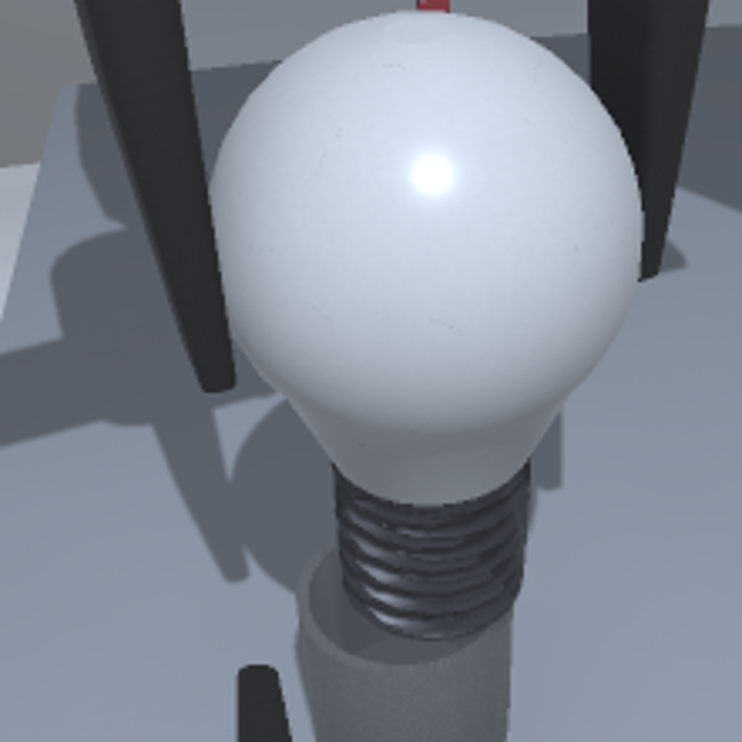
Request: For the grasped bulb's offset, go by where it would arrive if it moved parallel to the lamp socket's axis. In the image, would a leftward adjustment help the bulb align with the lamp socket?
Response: Yes
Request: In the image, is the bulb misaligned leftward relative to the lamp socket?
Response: No
